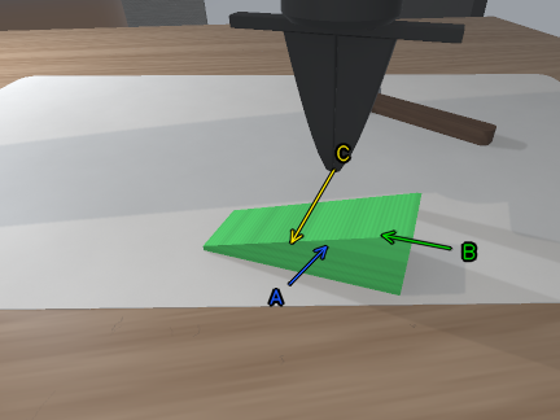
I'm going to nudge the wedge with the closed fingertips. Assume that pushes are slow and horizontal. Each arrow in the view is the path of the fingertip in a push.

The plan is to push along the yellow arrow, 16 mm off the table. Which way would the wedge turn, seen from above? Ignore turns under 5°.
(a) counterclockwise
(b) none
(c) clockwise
a
